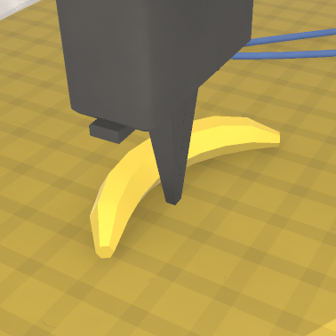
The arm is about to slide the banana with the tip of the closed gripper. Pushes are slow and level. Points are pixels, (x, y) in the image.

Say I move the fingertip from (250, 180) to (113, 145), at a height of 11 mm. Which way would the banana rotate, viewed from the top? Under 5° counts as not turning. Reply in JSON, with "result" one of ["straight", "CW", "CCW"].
{"result": "CCW"}
